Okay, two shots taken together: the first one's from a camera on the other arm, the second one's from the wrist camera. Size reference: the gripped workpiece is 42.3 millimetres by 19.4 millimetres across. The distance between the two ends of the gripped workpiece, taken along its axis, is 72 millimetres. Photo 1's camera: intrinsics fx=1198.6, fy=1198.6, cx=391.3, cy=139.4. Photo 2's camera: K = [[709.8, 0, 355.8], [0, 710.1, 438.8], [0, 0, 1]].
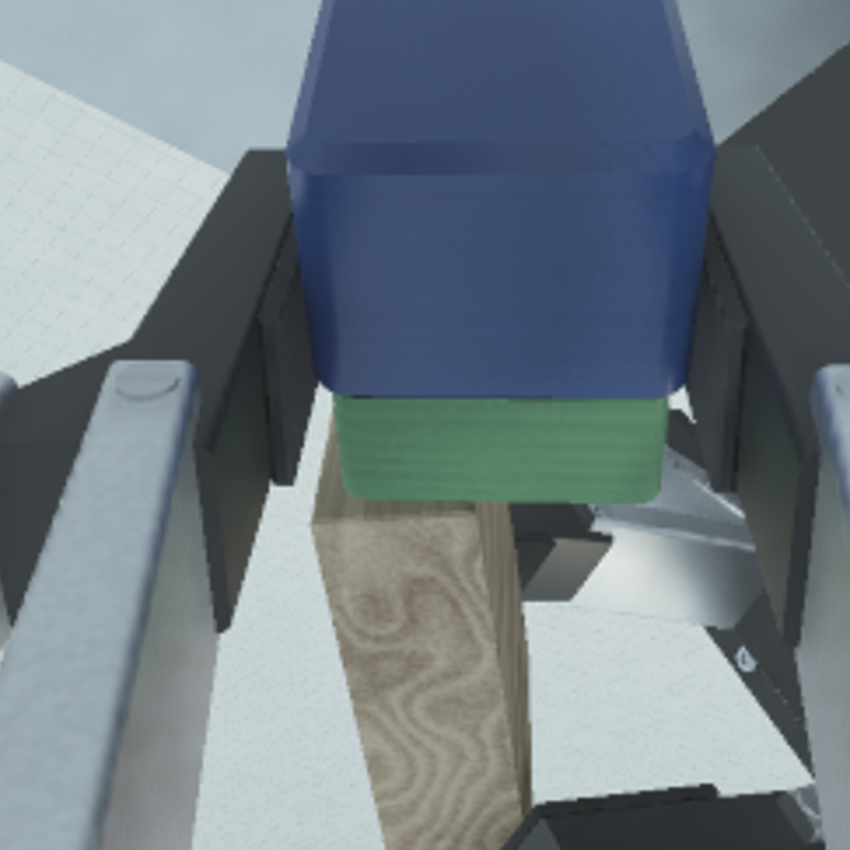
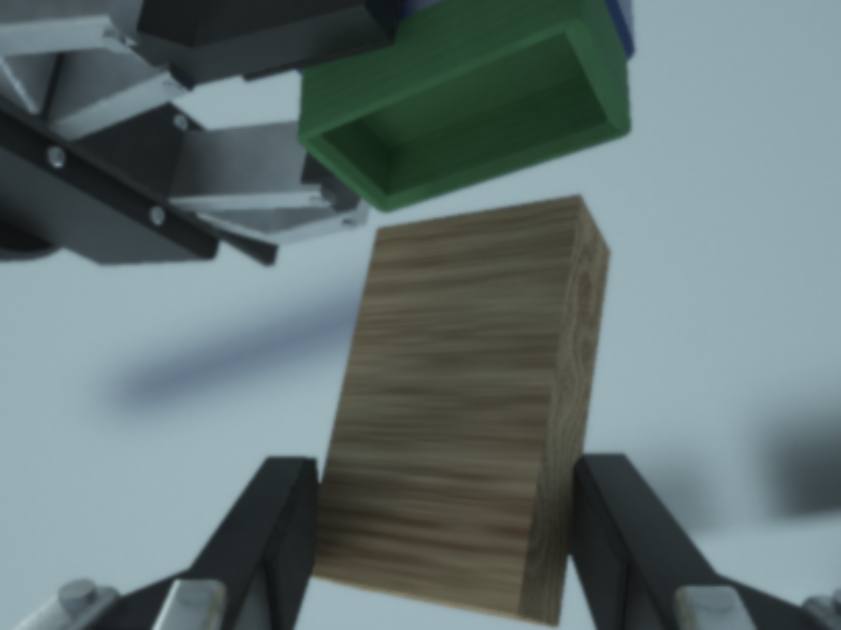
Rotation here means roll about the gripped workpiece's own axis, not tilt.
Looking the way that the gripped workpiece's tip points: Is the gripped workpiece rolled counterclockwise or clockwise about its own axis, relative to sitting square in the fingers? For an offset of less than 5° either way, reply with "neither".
Counterclockwise

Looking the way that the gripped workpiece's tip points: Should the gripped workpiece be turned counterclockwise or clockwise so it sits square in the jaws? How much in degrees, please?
Clockwise, 27.2°

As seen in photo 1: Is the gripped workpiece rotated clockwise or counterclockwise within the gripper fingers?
Clockwise

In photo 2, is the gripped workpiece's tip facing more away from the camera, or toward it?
Away
